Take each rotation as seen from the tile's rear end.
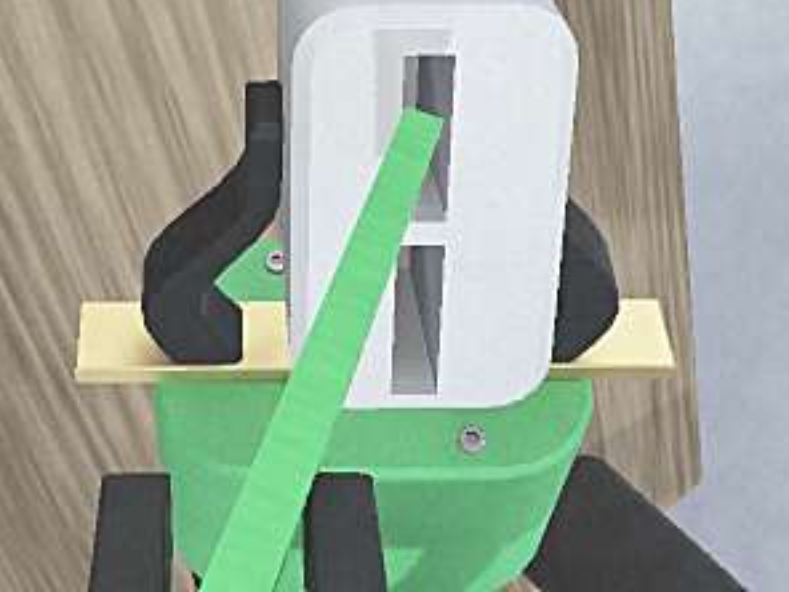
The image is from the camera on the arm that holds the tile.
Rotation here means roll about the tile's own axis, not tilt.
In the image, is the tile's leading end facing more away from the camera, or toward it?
away
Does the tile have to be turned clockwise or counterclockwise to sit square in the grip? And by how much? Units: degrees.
counterclockwise, 14°
